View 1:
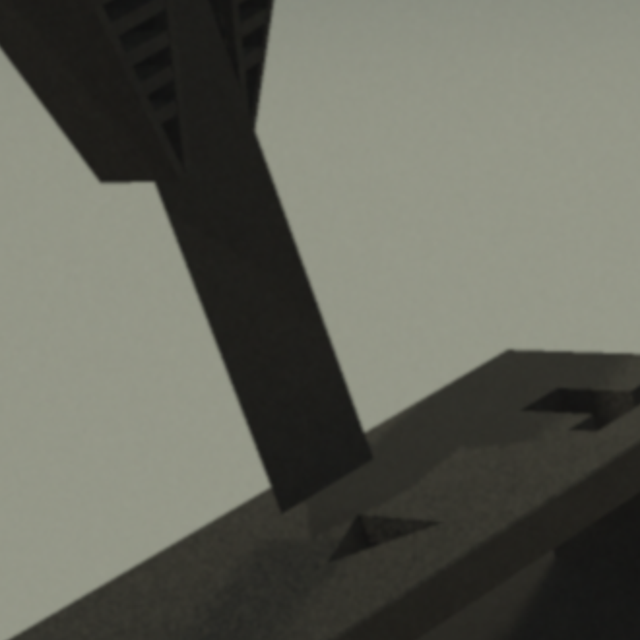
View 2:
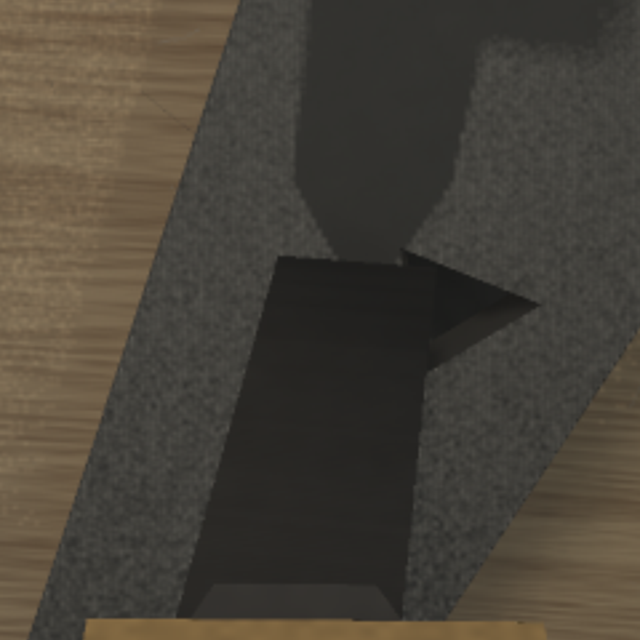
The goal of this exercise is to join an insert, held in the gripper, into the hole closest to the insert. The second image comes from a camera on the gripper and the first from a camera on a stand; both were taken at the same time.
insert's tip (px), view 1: (308, 481)
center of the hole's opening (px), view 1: (376, 533)
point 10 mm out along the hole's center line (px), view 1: (358, 471)
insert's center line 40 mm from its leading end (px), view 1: (217, 238)
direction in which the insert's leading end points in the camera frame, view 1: [0.28, 0.84, 0.47]
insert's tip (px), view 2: (355, 299)
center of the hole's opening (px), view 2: (452, 312)
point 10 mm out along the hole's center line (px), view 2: (451, 355)
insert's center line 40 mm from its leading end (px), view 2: (309, 547)
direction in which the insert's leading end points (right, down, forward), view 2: [0.14, -0.68, 0.72]
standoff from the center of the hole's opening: 7.3 mm
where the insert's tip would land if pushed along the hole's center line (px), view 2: (359, 269)
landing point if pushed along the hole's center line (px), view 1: (322, 525)
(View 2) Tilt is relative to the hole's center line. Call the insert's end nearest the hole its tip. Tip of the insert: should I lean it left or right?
Left.
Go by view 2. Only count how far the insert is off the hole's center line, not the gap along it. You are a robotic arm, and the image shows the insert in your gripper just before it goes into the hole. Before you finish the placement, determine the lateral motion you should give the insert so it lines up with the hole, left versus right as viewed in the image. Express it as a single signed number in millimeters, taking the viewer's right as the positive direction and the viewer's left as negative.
+11.6 mm
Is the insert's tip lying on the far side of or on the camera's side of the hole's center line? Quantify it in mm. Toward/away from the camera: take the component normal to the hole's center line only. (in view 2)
camera's side, 4.9 mm
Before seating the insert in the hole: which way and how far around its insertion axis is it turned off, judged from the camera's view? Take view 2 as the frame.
counterclockwise 20°
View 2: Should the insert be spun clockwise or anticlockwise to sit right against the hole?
clockwise
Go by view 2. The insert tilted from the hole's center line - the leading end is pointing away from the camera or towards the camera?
towards
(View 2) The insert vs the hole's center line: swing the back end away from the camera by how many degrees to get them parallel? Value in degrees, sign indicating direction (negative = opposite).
-5
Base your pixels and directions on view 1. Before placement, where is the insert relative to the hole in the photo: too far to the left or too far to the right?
It's too far to the left.
